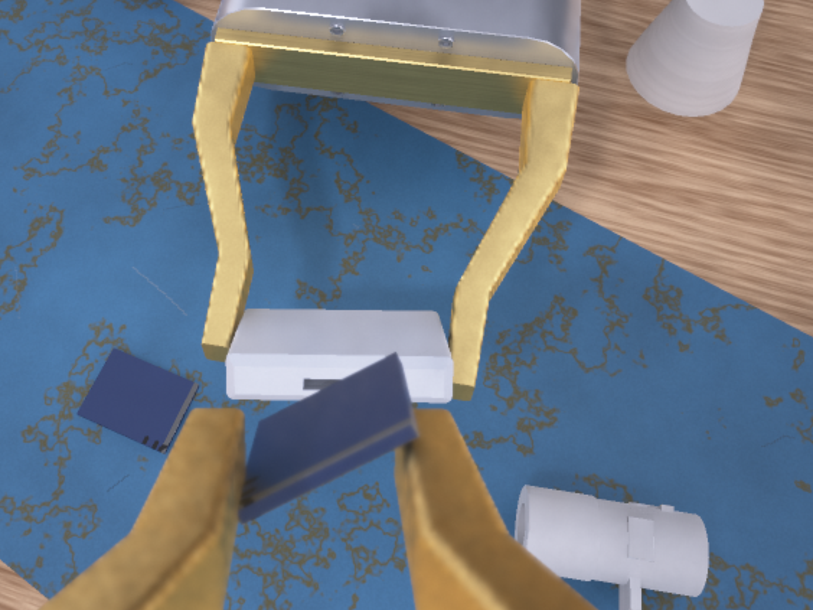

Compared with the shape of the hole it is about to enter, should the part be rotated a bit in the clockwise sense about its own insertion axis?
Yes
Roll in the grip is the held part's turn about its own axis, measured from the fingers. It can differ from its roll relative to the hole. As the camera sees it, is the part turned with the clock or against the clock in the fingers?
against
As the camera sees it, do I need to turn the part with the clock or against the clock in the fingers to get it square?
with
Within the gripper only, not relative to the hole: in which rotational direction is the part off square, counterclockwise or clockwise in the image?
Counterclockwise
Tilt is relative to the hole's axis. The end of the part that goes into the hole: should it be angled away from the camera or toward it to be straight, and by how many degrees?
Toward the camera, 6°
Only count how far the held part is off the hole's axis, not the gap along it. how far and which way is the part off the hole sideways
4.5 mm left
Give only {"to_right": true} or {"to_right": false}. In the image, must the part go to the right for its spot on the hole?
{"to_right": true}
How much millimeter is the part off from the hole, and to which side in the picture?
4.5 mm to the left
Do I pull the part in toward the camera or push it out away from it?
Push it out away from the camera, 28.4 mm.
